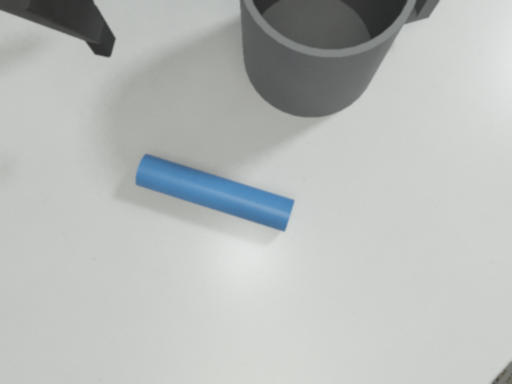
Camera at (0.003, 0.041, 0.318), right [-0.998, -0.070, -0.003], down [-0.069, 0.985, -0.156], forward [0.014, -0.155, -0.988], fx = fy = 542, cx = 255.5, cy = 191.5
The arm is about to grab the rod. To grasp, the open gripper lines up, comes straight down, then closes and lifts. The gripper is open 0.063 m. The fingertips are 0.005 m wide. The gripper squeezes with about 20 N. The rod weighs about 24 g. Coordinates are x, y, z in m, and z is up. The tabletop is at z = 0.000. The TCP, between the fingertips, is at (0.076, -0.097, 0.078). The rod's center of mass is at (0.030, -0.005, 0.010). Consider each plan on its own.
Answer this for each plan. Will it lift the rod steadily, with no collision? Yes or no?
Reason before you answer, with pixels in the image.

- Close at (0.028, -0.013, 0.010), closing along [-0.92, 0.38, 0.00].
Open fingertips: (172, 155) and (269, 204)
Their height above the table: 0.010 m
Way in: a finger hits the rod at (268, 207).
Answer: No

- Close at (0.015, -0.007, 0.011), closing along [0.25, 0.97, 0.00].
Open fingertips: (223, 244) and (259, 141)
Their height above the table: 0.011 m
Way in: a finger hits the mug at (291, 47).
Answer: No
